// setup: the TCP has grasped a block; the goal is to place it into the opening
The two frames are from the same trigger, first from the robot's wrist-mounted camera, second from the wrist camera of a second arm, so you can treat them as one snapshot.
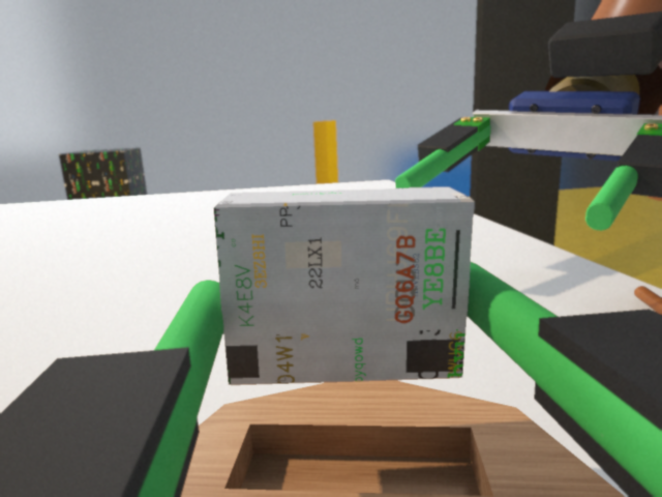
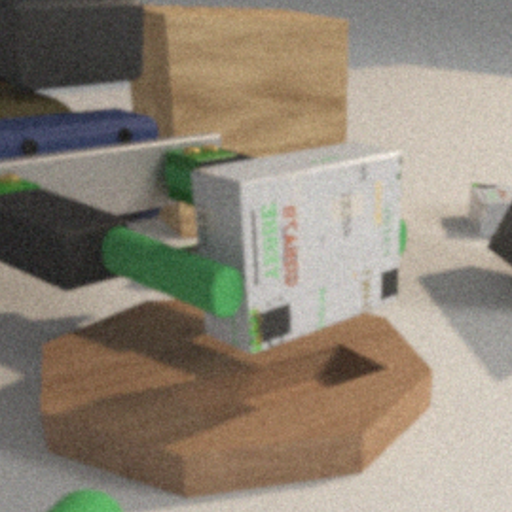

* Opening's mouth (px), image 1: (356, 455)
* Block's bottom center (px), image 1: (344, 363)
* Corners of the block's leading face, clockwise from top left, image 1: (242, 350), (440, 344), (459, 378), (231, 385)
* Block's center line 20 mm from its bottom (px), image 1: (343, 288)
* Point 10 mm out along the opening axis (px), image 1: (355, 420)
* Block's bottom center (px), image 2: (307, 317)
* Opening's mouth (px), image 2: (284, 379)
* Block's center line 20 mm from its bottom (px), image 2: (305, 247)
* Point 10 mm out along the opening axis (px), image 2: (283, 348)
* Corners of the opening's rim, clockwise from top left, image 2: (170, 392), (340, 343), (388, 368), (215, 424)
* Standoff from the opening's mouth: 21.1 mm
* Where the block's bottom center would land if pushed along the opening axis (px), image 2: (307, 386)
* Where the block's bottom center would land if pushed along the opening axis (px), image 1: (346, 435)
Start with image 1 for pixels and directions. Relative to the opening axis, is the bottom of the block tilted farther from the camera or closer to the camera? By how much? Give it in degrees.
0.1° farther
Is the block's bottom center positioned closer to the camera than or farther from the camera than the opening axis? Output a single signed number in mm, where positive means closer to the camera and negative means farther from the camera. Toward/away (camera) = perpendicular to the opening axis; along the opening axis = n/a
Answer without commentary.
-7.6
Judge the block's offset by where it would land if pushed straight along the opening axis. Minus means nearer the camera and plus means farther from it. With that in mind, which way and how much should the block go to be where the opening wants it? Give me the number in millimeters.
-7.6 mm
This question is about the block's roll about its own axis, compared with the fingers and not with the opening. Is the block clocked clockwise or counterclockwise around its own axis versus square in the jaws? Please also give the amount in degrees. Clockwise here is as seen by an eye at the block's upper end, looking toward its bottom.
4.1° clockwise
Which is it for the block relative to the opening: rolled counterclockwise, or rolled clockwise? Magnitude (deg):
6.4° counterclockwise
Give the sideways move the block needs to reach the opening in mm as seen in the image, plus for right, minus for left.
+2.4 mm
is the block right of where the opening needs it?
no
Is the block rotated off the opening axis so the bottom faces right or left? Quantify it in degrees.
1.4° left
